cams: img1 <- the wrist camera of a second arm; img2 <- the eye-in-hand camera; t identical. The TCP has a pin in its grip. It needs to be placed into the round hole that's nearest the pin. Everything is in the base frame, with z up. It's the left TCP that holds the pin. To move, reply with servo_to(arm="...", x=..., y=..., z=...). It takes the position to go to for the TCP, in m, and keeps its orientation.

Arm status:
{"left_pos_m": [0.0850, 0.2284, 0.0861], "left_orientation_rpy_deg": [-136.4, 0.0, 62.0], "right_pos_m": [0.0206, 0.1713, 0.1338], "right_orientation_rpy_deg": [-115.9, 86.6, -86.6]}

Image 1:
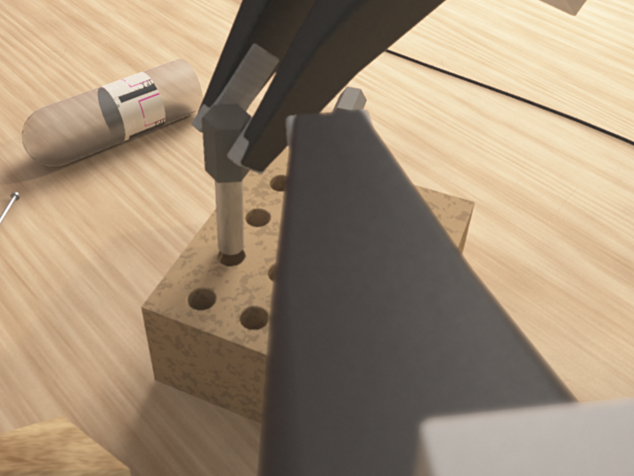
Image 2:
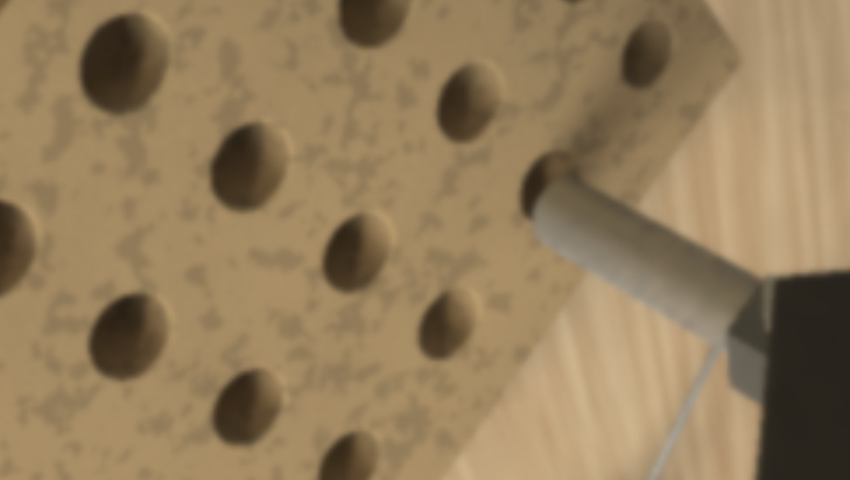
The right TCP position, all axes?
[0.0206, 0.1713, 0.1338]
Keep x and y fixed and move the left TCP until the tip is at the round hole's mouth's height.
servo_to(arm="left", x=0.0850, y=0.2284, z=0.0839)
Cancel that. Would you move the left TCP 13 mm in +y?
servo_to(arm="left", x=0.0850, y=0.2414, z=0.0861)
